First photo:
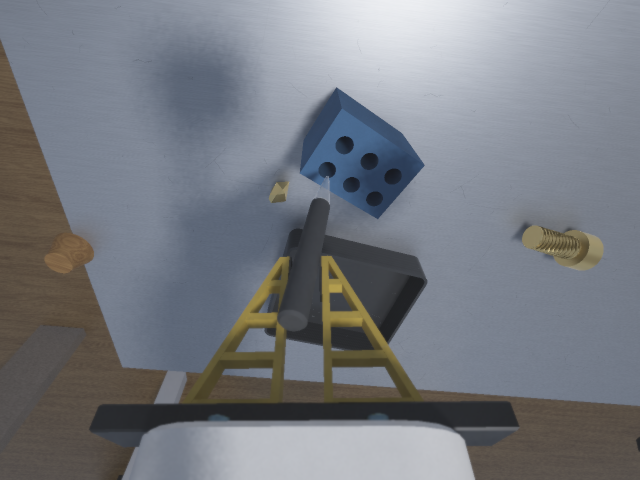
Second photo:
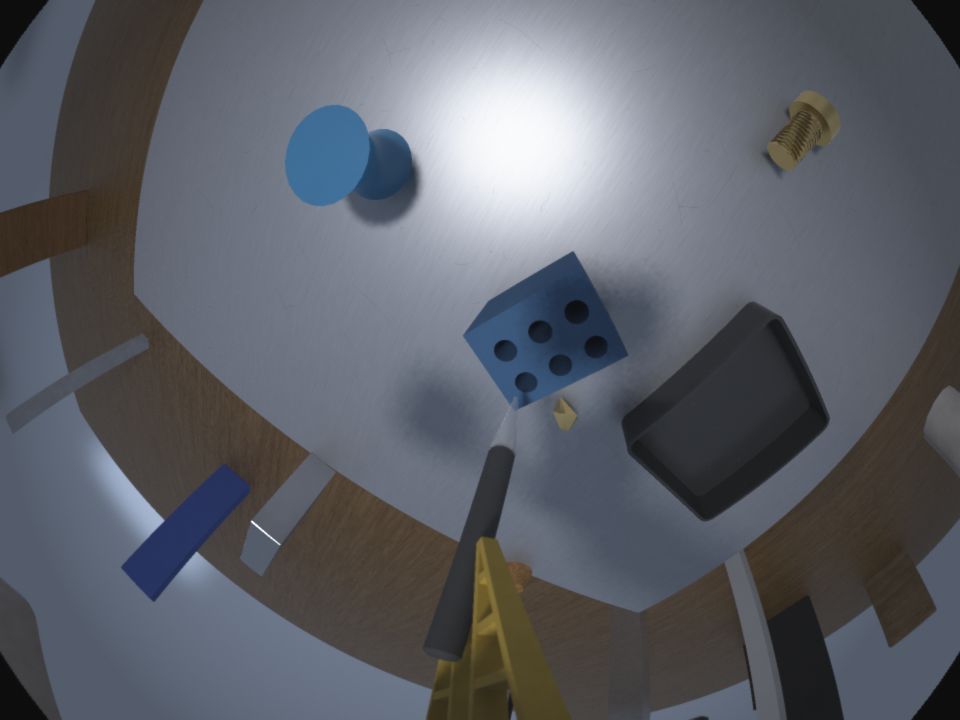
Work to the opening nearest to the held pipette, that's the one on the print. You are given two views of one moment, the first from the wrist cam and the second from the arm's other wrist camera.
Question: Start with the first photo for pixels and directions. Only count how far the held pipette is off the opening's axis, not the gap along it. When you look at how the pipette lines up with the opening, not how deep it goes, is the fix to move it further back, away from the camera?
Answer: Yes
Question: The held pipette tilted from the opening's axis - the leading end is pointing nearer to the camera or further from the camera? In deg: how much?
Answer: 1° nearer
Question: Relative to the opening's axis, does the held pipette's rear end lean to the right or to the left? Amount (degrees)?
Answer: 7° left
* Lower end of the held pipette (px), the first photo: (327, 177)
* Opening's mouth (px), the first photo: (327, 170)
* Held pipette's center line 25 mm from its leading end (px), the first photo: (321, 200)
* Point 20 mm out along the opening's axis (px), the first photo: (328, 185)
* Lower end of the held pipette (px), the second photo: (516, 398)
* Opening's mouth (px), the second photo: (526, 382)
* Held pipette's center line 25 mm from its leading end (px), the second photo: (504, 442)
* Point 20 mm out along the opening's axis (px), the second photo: (521, 406)
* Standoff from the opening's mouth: 16 mm
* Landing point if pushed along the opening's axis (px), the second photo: (520, 380)
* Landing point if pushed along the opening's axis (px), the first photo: (326, 165)
